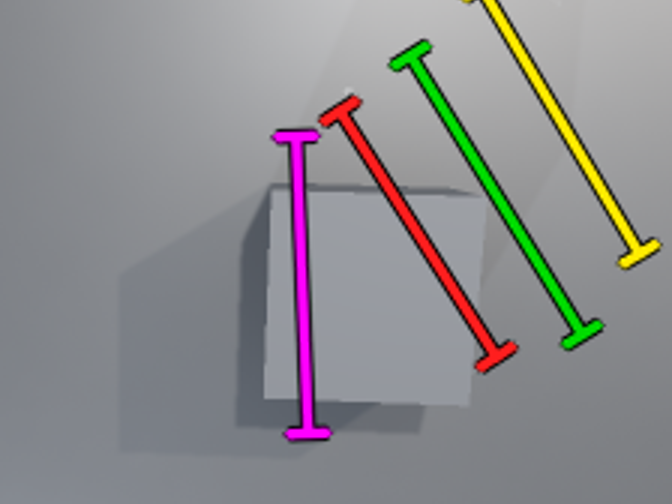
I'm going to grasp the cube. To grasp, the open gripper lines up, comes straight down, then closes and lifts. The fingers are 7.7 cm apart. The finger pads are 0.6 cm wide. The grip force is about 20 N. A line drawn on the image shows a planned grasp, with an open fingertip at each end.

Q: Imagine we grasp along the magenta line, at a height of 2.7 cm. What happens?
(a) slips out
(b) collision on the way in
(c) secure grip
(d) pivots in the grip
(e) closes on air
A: c
